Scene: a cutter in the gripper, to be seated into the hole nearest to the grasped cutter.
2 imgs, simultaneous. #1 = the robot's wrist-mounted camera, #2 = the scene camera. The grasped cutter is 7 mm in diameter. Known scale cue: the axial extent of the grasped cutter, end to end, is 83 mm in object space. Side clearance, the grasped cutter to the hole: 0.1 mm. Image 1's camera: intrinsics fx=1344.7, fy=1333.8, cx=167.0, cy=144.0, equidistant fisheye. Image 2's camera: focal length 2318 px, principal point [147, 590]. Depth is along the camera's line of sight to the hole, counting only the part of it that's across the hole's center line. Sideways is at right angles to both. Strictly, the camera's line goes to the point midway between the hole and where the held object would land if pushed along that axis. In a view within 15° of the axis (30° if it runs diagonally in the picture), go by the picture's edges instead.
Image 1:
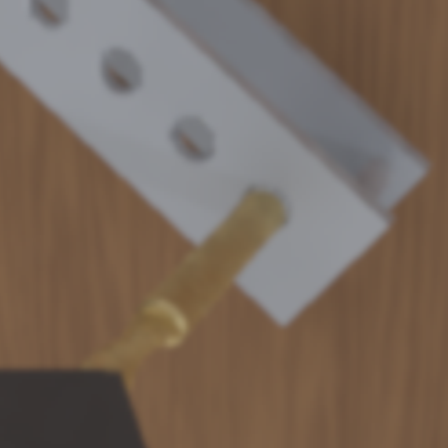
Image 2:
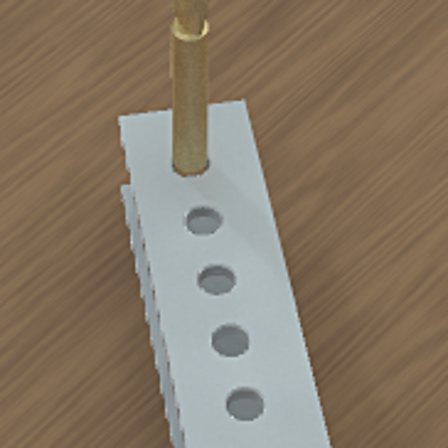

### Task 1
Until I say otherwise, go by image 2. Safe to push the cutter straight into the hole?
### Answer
Yes. It's lined up and straight, so guide it straight in.
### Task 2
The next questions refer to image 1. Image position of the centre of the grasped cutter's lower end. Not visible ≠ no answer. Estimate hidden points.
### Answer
[265, 208]
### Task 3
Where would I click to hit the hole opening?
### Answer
[265, 208]
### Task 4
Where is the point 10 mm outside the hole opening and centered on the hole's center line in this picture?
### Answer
[240, 235]
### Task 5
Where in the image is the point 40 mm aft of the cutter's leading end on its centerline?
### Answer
[149, 334]
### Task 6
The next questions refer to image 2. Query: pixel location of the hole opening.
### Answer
[190, 162]
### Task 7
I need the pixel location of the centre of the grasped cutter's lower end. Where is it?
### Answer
[190, 161]
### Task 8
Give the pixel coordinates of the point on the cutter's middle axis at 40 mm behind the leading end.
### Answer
[189, 14]
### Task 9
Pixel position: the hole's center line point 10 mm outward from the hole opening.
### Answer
[190, 128]
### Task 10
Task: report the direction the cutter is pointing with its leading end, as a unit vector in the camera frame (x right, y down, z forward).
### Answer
[0.02, 0.53, 0.85]
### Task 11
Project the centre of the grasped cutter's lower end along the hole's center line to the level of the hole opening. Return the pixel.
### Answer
[190, 162]
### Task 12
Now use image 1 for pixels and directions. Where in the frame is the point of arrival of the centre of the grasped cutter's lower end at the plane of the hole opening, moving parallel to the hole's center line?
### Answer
[266, 208]
